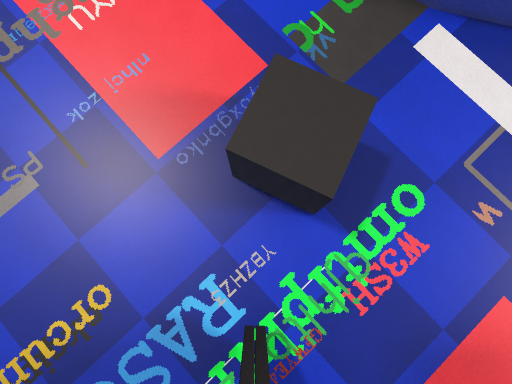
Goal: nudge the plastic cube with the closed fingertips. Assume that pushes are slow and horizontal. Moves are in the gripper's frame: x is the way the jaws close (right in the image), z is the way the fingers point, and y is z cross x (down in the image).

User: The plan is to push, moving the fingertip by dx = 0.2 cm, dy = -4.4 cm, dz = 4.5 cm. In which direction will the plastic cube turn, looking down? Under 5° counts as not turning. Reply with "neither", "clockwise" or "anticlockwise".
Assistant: clockwise

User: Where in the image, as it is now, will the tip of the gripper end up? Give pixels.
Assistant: (261, 148)

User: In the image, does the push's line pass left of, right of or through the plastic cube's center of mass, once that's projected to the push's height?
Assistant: Left of it

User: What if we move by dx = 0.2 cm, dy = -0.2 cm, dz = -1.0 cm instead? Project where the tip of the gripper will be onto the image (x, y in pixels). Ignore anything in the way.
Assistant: (260, 363)

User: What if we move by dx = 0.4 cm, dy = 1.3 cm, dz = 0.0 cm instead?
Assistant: (267, 359)
